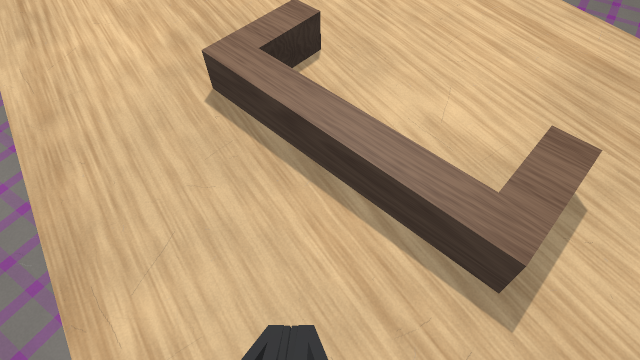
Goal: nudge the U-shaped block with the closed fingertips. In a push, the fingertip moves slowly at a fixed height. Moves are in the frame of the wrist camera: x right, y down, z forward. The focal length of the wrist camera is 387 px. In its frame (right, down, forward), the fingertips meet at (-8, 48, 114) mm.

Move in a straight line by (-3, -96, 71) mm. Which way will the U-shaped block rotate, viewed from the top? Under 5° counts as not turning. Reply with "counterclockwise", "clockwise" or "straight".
clockwise
